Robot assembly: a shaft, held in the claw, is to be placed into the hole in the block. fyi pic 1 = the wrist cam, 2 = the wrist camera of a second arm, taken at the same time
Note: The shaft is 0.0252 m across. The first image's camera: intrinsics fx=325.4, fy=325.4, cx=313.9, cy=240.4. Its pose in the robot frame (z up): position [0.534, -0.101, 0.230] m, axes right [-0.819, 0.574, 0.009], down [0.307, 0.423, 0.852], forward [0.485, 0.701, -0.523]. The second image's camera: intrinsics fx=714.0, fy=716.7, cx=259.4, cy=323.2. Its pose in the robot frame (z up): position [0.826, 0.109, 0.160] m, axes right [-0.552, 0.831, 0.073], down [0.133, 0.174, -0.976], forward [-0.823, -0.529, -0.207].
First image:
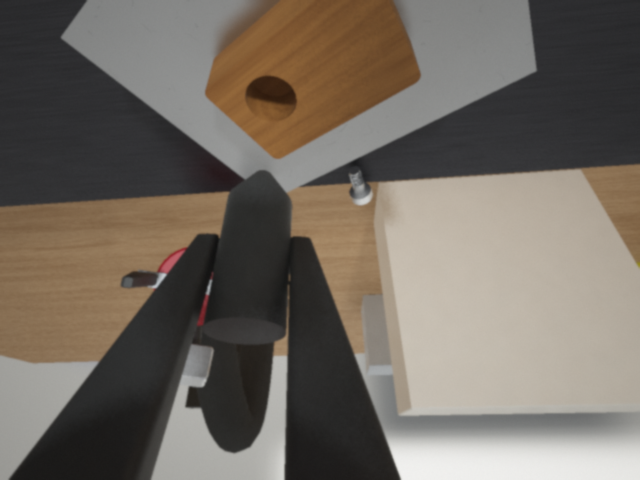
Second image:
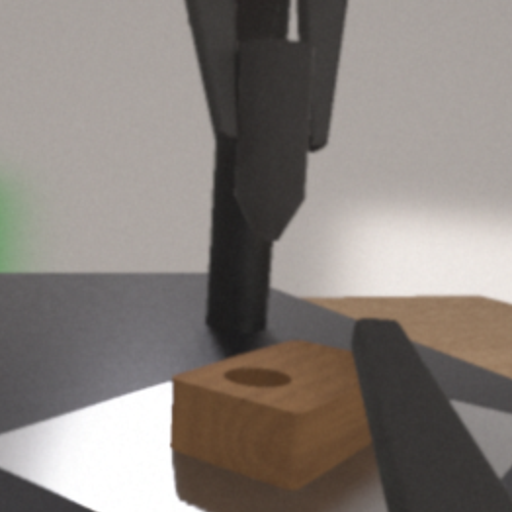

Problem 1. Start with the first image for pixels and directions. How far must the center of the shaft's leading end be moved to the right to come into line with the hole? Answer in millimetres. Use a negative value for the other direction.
0
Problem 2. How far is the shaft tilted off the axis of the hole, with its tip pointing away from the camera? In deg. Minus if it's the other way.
2.2
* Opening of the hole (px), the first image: (271, 100)
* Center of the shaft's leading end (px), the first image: (263, 176)
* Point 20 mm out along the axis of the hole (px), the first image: (268, 126)
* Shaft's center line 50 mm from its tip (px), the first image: (250, 285)
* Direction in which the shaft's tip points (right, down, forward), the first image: [0.00, -0.83, 0.56]
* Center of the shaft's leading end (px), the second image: (267, 240)
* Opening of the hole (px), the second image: (257, 377)
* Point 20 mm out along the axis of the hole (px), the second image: (261, 324)
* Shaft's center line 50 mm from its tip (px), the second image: (275, 95)
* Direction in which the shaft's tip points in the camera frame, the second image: [-0.05, 0.98, 0.17]
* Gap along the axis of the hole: 51 mm
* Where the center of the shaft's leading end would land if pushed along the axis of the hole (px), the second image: (257, 377)
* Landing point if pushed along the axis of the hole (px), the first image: (270, 100)
